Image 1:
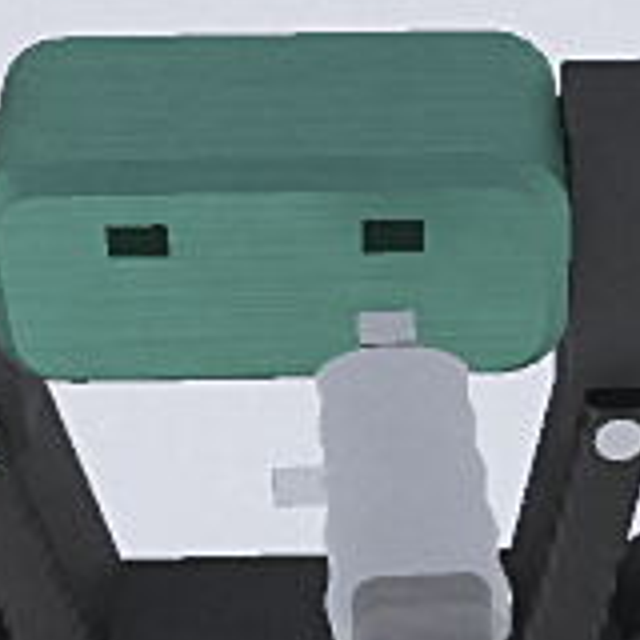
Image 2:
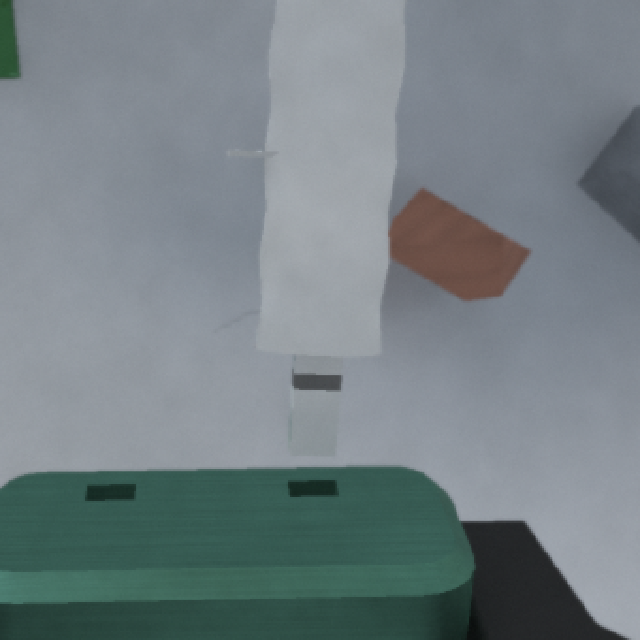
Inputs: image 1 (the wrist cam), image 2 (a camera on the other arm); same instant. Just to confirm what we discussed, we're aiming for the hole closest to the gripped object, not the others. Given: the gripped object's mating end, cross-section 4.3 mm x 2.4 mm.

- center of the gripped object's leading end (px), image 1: [385, 325]
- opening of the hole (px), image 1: [392, 236]
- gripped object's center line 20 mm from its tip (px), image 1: [399, 437]
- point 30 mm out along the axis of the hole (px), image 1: [393, 480]
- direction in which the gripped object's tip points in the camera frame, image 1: [-0.09, -0.51, 0.86]
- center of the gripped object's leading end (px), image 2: [311, 452]
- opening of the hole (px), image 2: [312, 488]
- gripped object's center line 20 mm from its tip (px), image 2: [325, 233]
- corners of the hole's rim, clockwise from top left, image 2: [287, 480], [335, 479], [339, 495], [289, 496]
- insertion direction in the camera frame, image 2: [0.01, 0.88, 0.48]
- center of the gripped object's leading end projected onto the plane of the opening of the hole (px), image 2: [309, 509]
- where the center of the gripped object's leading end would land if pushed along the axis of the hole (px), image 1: [385, 278]
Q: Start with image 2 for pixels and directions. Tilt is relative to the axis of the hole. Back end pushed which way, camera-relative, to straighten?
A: Toward the camera.
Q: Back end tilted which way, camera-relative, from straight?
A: Away from the camera.
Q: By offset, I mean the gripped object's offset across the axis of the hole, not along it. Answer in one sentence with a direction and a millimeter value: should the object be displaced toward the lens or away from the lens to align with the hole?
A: It should be displaced 4 mm away from the lens.
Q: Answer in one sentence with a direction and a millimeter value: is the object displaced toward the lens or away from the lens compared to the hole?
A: It is displaced 4 mm toward the lens.
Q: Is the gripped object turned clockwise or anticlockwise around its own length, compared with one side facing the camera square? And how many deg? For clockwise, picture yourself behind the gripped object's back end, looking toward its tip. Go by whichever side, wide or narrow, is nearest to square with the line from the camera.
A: 6 degrees anticlockwise
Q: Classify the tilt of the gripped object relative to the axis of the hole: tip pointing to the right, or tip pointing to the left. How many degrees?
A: 2 degrees left
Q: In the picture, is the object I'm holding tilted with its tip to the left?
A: Yes
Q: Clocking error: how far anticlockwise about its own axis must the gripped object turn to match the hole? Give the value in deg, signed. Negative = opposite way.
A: 0
